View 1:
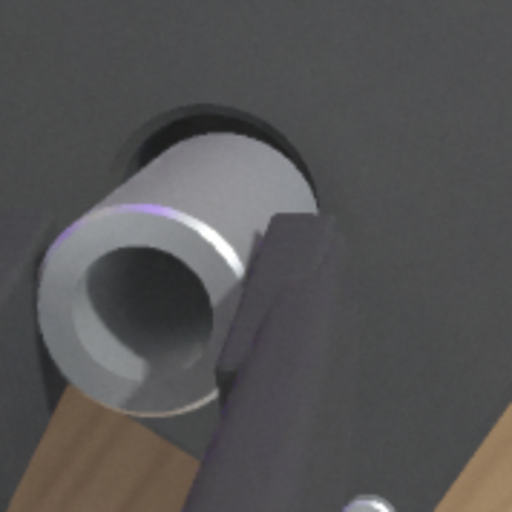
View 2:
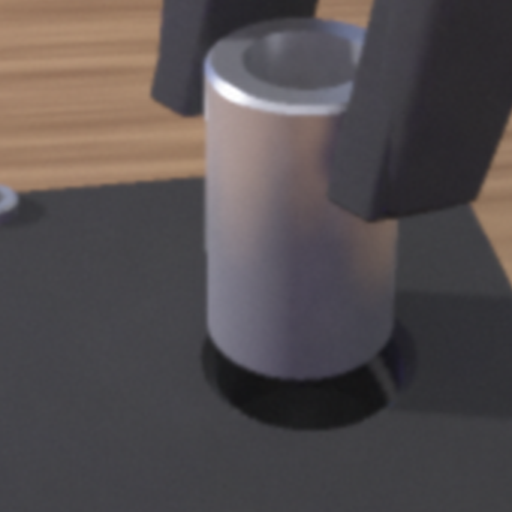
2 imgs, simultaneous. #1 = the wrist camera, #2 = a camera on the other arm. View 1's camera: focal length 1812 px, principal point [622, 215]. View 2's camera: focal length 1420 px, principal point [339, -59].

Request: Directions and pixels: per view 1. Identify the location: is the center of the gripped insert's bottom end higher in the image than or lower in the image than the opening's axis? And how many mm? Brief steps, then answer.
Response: Tip at [226, 225], opening at [211, 210]
Gap along the axis ≈ 3.2 mm
Pushed straight in, it lands at [233, 218]
Its miss has a component of 7.6 px down in the image
Scale that way ≈ 9.13 px/mm
Offset = 7.6 / 9.13 = 0.8 mm
Answer: Lower, 0.8 mm
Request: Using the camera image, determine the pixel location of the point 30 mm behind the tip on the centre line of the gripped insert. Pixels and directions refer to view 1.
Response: [145, 310]
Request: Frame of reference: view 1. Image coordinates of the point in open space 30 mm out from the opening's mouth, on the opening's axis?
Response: [130, 291]
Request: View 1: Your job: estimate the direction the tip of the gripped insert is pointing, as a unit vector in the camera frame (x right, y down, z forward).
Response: [0.03, -0.25, 0.97]
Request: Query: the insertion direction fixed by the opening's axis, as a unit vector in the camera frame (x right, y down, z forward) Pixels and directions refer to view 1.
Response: [0.03, -0.25, 0.97]
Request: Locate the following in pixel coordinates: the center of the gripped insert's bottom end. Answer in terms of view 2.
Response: [300, 316]
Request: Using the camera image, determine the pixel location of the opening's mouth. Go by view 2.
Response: [309, 354]
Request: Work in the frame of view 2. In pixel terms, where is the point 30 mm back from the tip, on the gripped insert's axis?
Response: [305, 68]
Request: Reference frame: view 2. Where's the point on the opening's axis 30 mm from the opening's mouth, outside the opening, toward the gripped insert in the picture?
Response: [315, 107]
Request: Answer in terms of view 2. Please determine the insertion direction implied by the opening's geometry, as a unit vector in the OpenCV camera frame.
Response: [-0.03, 0.92, 0.39]
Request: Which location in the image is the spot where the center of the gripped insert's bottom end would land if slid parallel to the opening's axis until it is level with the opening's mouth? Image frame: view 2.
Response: [300, 341]
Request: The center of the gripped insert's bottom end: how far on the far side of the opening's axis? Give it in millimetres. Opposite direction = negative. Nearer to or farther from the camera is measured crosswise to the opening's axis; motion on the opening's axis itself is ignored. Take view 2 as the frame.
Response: 2.2
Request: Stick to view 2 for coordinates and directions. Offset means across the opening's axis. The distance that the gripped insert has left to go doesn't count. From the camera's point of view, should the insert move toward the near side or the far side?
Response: Toward the near side.
